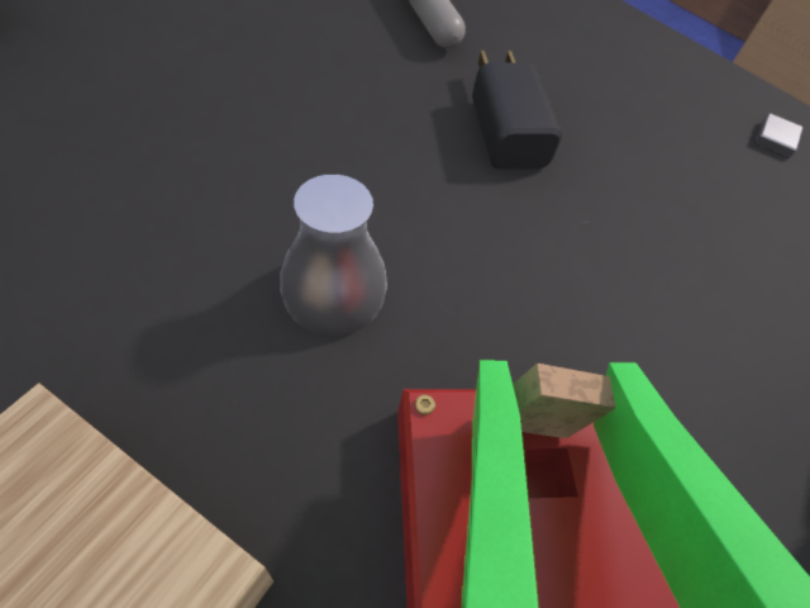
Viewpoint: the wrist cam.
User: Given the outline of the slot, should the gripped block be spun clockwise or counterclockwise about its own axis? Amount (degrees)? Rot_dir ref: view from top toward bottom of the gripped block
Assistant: 4° counterclockwise
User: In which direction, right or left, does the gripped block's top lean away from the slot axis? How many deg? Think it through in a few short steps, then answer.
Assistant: Bottom at x=530, y=418
20 mm back along its center line: x=573, y=388
If it were straight, that would be at x=555, y=386
The difference has a component of 19.1 px right
At about 4.12 px/mm, that's 19.1 / 4.12 = 4.6 mm
Its top leans asin(4.6 / 20) = 13° that way, so its bottom points left
Answer: 13° right
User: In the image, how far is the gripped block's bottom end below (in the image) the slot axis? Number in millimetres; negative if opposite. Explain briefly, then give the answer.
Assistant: Bottom at x=530, y=418, slot at x=525, y=473
Gap along the axis ≈ 3.8 mm
Pushed straight in, it lands at x=526, y=424
Its miss has a component of 49.4 px toward the top of the picture
Scale that way ≈ 3.72 px/mm
Offset = 49.4 / 3.72 = 13.3 mm
Answer: -13.3
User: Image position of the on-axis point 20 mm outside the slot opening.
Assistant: x=550, y=446
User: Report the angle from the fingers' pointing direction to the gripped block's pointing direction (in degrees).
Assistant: 67
